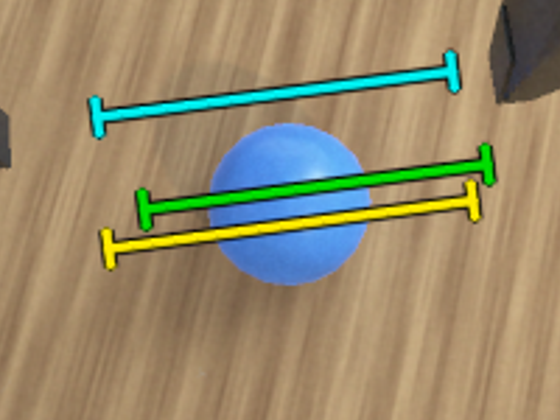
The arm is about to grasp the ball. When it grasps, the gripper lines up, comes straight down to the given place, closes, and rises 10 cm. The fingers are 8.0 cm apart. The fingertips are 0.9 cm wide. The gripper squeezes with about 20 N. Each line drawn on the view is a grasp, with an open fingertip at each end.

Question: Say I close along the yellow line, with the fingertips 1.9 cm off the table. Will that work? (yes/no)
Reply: yes
